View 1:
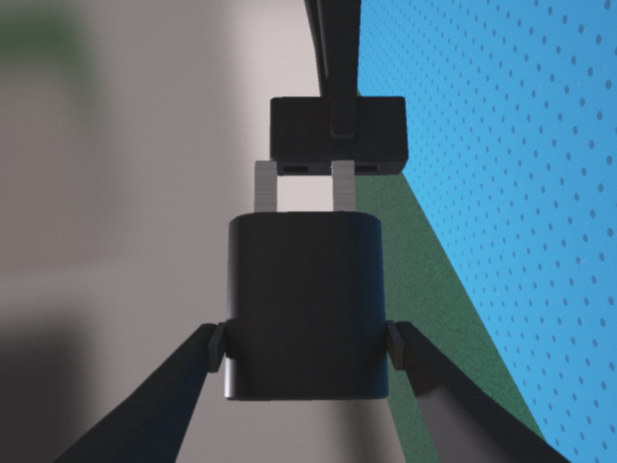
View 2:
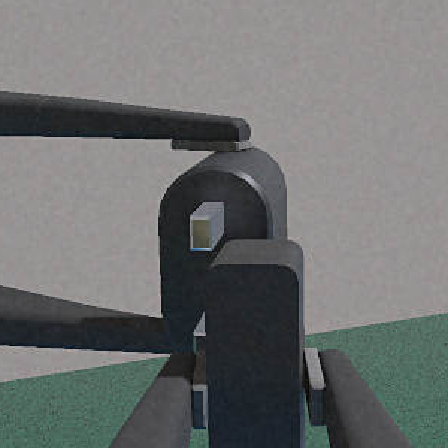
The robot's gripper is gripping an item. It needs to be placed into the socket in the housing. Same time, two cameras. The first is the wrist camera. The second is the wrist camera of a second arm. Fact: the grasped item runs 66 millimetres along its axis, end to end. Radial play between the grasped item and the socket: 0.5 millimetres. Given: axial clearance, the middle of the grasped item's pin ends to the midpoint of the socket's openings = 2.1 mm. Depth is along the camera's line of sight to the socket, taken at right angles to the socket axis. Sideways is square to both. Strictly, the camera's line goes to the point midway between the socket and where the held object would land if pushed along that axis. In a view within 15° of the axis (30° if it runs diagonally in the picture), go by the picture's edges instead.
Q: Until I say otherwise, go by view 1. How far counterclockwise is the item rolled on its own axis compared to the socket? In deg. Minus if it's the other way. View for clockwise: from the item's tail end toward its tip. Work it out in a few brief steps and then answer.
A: Across its tip, its midline runs from x=255, y=162 to x=353, y=161
Matched to the socket, that would run from x=255, y=162 to x=353, y=161
So it's rolled about 0°
Answer: 0
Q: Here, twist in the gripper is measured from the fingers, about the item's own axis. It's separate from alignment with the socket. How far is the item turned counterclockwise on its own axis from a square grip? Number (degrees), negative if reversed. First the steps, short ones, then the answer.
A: Across its tip, its midline runs from x=255, y=162 to x=353, y=161
Square in the fingers, that would run from x=255, y=162 to x=353, y=161
So it's rolled about 0°
Answer: 0
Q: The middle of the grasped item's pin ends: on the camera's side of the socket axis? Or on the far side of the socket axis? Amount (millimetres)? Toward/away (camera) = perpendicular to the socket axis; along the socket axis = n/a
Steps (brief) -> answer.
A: View 1: tip at x=304, y=162, socket at x=331, y=168
View 2: tip at x=202, y=292, socket at x=262, y=339
Let g be the gap along the axis, d the offset away from view 1's camera, and s the offset to the right in view 1
s ≈ -7.9 mm
In view 1 it looks -2.2 mm out along the axis: 0.93 g + 0.36 d + 0.01 s = -2.2
In view 2 it looks -13.0 mm across the axis (right is positive): 0.97 d + 0.25 s = -13.0
Solving: g = 2.1 mm, d = -11.4 mm
Answer: Camera's side, 11.4 mm
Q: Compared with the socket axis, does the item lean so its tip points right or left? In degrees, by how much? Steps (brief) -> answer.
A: Tip at x=304, y=162
50 mm back along its center line: x=306, y=337
If it were straight, that would be at x=306, y=337
The difference has a component of 0.0 px left
At about 3.75 px/mm, that's 0.0 / 3.75 = 0.0 mm
Its tail end leans asin(0.0 / 50) = 0° that way
Answer: 0°
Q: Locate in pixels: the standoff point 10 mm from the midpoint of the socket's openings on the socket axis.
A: x=331, y=199
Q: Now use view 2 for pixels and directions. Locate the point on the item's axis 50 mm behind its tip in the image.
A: x=234, y=239
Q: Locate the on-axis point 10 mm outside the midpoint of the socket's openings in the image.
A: x=266, y=323
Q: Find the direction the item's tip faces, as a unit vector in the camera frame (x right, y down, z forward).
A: [-0.10, 0.18, -0.98]
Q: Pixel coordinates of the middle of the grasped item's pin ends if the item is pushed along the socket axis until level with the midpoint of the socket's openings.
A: x=200, y=295
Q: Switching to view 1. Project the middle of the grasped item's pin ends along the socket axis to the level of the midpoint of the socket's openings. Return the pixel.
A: x=304, y=155
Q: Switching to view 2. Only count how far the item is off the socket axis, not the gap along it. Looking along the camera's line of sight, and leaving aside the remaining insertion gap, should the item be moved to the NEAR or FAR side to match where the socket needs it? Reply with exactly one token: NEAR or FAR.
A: FAR
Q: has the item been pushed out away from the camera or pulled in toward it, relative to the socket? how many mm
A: pulled in toward the camera, 3.0 mm
